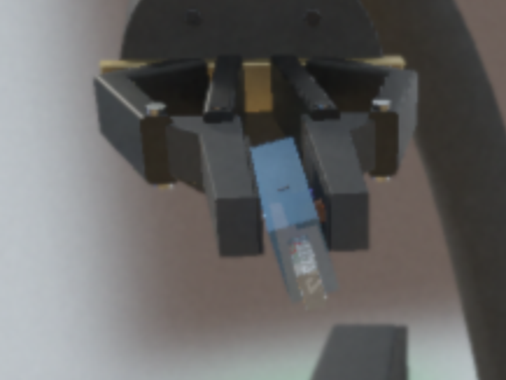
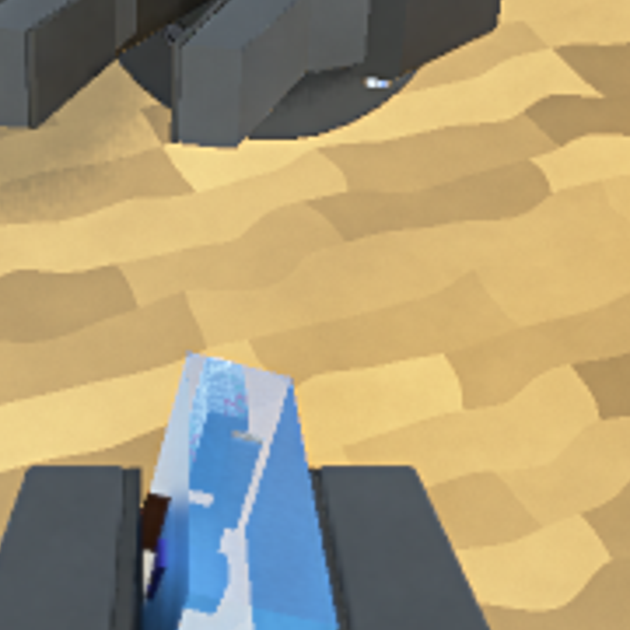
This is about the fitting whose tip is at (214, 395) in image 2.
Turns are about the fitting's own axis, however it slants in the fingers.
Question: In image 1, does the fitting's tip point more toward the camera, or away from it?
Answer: toward
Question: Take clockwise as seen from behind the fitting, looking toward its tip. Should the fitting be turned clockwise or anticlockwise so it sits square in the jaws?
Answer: anticlockwise
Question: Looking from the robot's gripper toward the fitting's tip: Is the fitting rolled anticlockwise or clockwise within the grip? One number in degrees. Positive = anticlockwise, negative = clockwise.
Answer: -15
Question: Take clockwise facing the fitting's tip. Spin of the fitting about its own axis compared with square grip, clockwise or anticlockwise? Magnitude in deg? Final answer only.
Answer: anticlockwise, 15 degrees
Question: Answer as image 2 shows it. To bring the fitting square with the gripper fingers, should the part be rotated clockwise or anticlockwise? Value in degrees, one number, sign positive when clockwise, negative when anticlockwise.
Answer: -15
